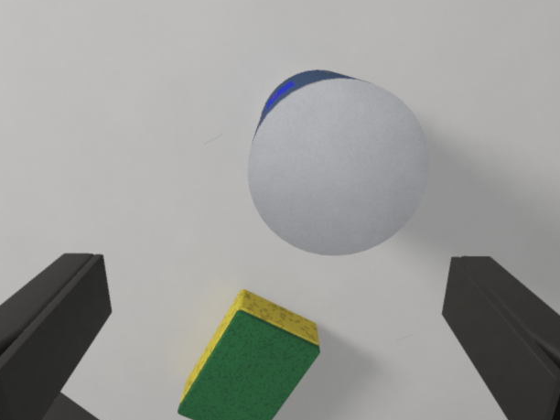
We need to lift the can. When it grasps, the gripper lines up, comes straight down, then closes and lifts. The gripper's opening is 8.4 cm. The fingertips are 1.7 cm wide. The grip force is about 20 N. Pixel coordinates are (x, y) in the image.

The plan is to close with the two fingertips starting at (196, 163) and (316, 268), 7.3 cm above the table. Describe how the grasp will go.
The fingers miss it, and close on air.
